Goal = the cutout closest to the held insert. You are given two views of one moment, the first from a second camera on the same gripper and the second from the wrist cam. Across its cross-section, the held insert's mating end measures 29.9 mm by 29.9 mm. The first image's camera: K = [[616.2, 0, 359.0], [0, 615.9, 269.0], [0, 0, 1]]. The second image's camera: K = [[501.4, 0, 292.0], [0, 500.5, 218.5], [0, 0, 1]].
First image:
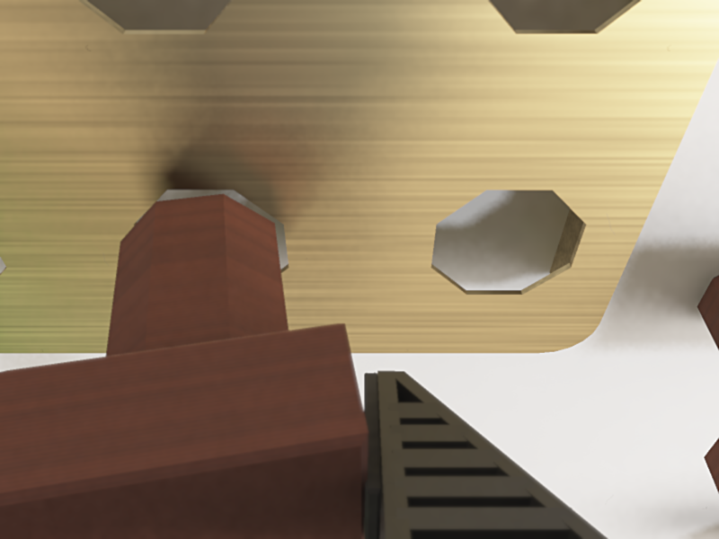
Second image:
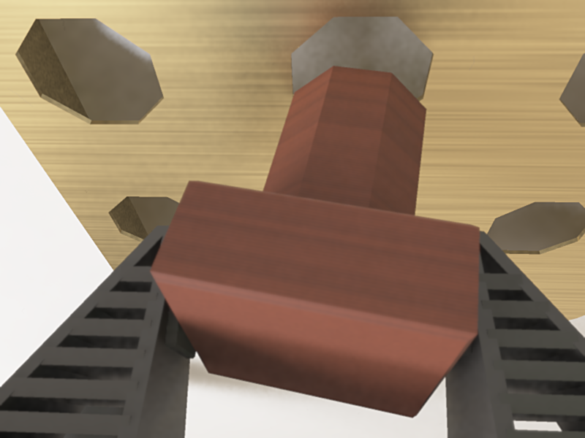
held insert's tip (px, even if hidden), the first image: [204, 250]
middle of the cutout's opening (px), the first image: [213, 246]
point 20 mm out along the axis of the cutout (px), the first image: [197, 317]
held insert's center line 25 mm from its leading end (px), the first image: [205, 347]
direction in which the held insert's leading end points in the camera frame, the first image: [-0.18, -0.71, 0.68]
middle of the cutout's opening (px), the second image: [359, 77]
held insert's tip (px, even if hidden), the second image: [358, 116]
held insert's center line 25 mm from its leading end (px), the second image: [340, 200]
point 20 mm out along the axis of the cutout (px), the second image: [362, 140]
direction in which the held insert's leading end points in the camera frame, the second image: [0.22, -0.81, 0.54]
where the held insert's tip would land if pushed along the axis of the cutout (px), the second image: [357, 96]
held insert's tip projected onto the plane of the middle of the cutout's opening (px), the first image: [210, 227]
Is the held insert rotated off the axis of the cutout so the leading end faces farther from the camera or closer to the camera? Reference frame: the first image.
farther
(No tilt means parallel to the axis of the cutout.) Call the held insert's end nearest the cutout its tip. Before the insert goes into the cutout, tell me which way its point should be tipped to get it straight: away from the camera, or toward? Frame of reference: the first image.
Toward
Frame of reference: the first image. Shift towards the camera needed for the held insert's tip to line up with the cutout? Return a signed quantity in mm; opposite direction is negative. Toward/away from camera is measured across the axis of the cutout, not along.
-5.5
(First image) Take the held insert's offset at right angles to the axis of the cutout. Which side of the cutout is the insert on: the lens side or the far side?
the lens side
